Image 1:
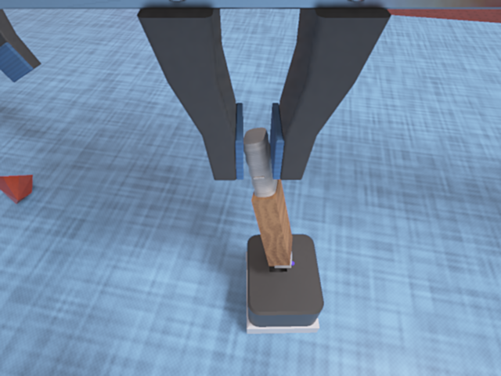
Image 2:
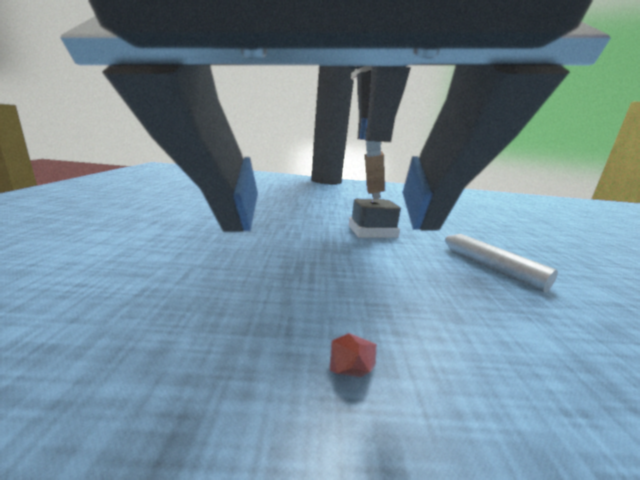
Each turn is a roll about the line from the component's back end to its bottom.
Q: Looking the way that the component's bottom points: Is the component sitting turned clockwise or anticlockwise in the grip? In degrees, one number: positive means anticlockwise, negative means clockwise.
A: -11

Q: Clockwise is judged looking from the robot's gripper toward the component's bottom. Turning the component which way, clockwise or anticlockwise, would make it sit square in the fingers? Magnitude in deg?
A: anticlockwise, 11°
